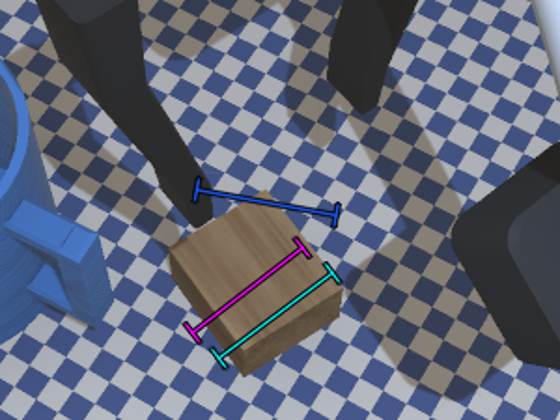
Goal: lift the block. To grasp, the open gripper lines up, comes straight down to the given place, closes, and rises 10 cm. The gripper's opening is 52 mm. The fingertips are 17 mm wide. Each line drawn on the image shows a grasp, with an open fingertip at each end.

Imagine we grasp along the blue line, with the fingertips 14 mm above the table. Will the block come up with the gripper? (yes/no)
no
